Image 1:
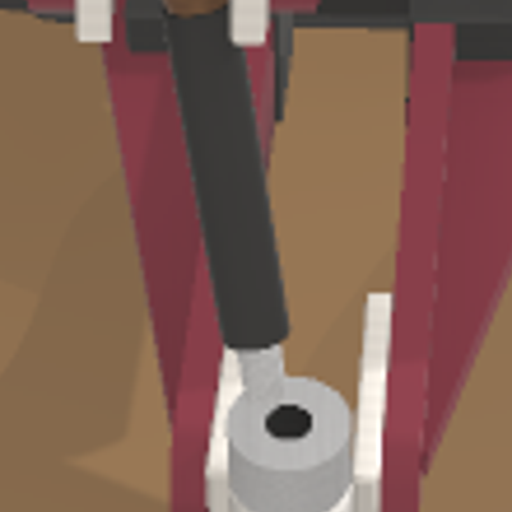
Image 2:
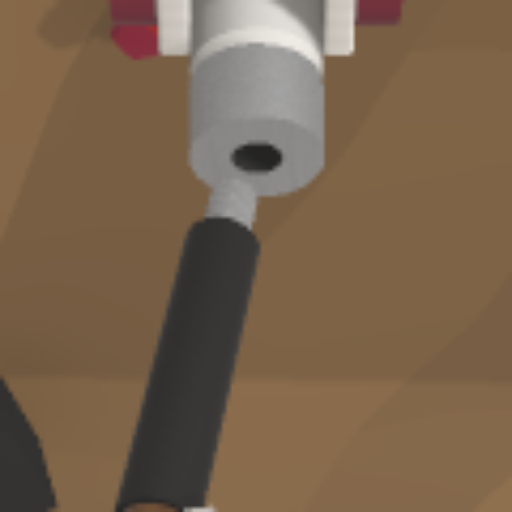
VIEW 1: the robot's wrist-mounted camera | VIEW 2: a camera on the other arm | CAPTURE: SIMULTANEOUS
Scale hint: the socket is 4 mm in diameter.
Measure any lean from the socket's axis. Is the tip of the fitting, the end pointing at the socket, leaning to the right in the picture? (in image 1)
Yes
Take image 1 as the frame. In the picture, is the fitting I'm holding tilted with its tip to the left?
No
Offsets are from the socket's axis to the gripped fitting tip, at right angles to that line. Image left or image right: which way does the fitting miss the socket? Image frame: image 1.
Image left
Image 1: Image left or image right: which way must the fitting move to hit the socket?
Image right
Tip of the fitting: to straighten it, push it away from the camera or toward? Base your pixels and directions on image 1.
Away
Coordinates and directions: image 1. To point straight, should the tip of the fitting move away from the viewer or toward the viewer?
away
